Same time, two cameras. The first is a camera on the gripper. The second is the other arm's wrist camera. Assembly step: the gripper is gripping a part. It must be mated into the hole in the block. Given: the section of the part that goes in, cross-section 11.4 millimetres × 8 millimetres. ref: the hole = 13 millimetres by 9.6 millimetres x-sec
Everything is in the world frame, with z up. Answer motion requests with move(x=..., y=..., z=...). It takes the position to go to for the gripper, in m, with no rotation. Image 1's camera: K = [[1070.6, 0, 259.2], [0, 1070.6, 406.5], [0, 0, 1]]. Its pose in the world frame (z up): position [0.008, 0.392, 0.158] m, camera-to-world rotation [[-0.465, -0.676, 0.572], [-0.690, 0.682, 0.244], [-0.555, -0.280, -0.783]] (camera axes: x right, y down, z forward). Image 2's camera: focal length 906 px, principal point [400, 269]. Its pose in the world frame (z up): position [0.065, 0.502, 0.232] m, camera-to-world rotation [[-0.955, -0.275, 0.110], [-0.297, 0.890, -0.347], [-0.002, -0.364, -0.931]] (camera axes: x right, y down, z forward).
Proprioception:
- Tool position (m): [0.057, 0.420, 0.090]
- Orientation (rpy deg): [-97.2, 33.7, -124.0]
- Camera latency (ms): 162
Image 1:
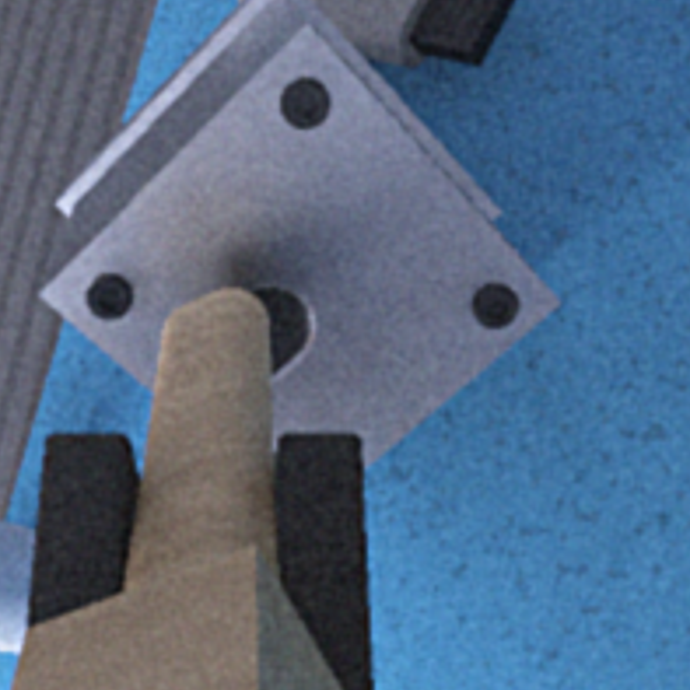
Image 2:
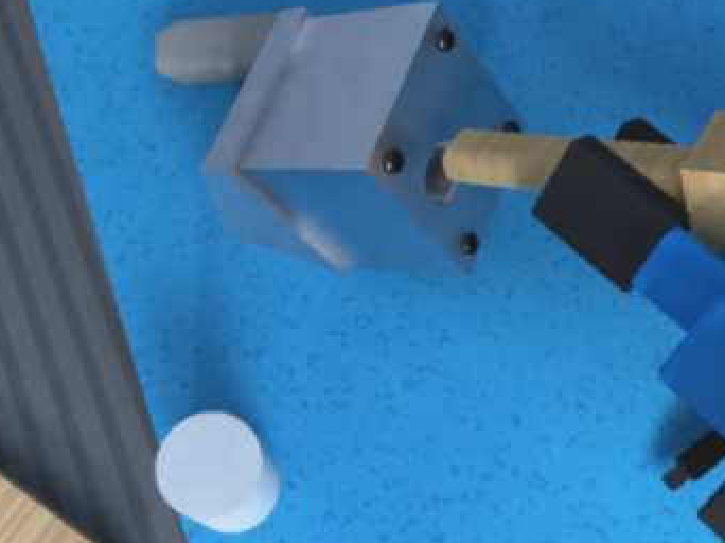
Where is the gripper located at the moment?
[0.057, 0.420, 0.090]
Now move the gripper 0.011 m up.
move(x=0.057, y=0.420, z=0.101)
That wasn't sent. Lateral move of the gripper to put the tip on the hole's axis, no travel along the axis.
move(x=0.053, y=0.420, z=0.084)
